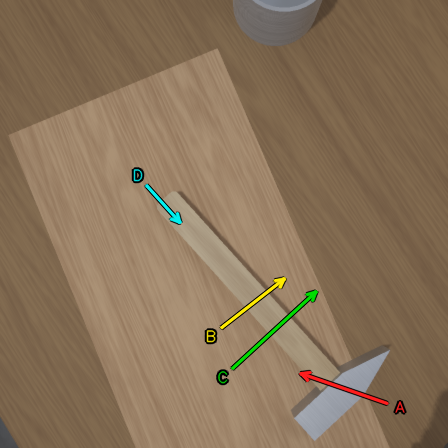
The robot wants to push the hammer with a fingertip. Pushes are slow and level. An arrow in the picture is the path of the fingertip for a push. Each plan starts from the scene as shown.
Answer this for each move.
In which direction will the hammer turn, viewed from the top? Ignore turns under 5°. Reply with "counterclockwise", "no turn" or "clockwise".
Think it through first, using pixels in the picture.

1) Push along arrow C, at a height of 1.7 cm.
Center of mass: (324, 380)
Path: (232, 368) to (315, 292)
Looking along the push, its line passes 6.7 cm left of the center of mass.
Pushing on the left turns it clockwise.
Answer: clockwise

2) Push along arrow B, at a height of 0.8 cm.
Center of mass: (324, 380)
Path: (221, 327) to (284, 279)
Looking along the push, its line passes 9.7 cm left of the center of mass.
Pushing on the left turns it clockwise.
Answer: clockwise
